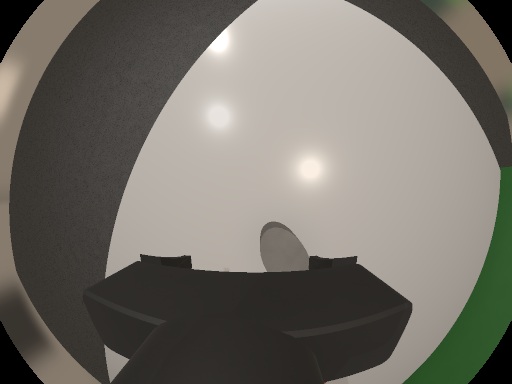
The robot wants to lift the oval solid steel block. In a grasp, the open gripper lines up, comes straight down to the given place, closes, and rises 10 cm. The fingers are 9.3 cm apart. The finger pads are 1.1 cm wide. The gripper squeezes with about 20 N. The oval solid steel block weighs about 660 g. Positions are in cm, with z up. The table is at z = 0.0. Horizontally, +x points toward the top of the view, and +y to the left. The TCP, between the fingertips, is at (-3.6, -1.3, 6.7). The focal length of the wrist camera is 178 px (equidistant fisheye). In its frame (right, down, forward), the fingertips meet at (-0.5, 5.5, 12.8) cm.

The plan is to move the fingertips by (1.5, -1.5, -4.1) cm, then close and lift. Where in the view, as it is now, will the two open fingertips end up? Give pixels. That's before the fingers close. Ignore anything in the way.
(220, 234) and (314, 232)

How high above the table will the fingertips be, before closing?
2.6 cm

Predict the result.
It slips out as the fingers close.

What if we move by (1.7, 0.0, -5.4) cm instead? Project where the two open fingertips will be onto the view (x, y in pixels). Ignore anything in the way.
(209, 228) and (296, 228)

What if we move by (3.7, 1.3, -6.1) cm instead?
(199, 209) and (284, 208)
